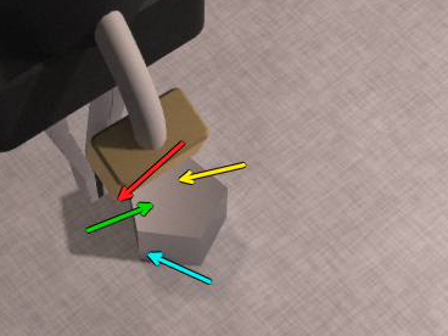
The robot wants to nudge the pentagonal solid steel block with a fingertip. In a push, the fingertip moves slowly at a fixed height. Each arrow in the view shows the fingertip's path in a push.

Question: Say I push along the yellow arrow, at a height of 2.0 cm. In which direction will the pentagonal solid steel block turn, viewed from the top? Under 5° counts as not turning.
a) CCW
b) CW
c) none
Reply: a
